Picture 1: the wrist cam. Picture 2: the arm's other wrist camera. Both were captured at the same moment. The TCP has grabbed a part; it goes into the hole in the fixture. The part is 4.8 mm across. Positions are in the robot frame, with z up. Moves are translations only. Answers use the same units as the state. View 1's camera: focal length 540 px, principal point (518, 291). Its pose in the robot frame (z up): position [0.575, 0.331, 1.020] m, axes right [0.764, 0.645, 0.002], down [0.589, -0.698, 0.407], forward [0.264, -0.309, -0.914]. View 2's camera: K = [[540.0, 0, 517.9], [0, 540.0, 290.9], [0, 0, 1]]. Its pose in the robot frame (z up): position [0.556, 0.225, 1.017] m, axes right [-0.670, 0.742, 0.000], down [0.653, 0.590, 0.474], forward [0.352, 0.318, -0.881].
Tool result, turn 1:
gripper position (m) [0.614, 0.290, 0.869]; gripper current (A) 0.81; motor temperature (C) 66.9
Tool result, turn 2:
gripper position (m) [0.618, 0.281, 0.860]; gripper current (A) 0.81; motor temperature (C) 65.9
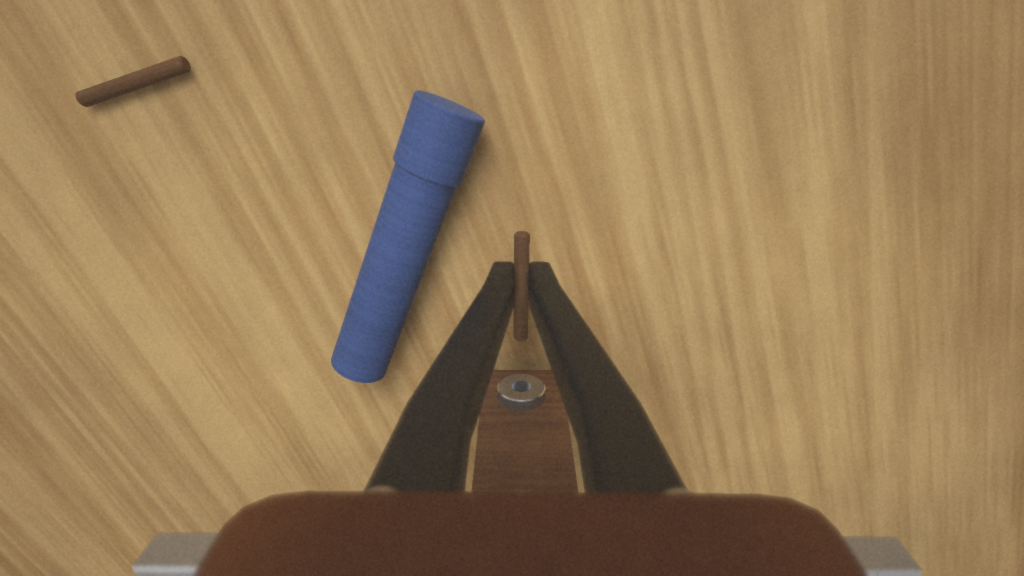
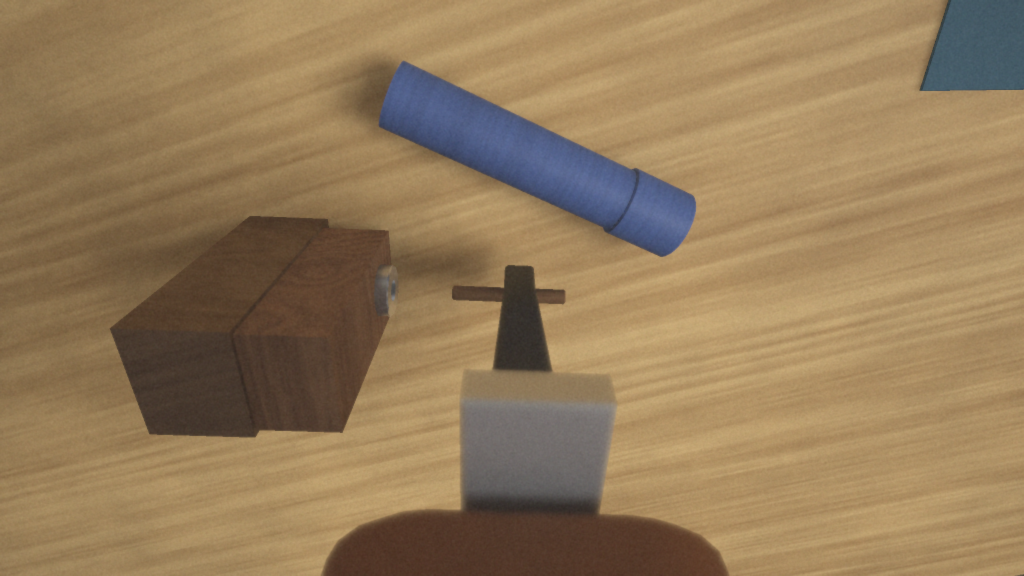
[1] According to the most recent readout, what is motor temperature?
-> 65.9 C
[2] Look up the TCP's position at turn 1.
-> [0.614, 0.290, 0.869]
